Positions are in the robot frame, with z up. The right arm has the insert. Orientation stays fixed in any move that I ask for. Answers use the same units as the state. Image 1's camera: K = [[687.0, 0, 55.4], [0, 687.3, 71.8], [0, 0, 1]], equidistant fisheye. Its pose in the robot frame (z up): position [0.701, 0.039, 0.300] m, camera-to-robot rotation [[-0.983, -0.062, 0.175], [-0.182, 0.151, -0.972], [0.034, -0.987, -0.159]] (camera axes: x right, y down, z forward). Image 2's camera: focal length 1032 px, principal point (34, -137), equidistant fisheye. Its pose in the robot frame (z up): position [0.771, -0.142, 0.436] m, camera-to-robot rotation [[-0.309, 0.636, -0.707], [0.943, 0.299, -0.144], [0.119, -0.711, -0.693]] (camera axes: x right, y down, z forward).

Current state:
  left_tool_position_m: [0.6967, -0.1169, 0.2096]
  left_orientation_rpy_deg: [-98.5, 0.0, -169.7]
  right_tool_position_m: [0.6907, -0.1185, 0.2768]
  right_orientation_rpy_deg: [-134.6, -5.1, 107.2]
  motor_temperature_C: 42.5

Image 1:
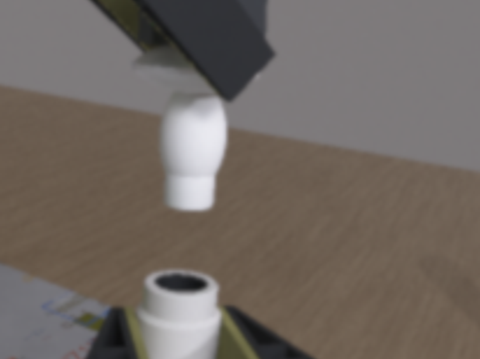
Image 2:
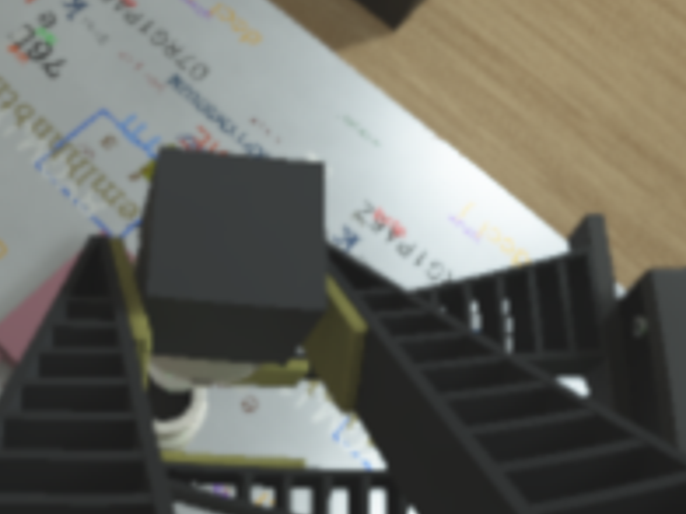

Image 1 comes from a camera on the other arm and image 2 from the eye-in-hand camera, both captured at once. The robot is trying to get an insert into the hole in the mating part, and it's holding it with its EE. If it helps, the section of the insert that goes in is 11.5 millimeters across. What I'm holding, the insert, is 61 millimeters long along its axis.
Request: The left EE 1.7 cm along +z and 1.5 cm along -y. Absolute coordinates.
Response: [0.6967, -0.1319, 0.2266]
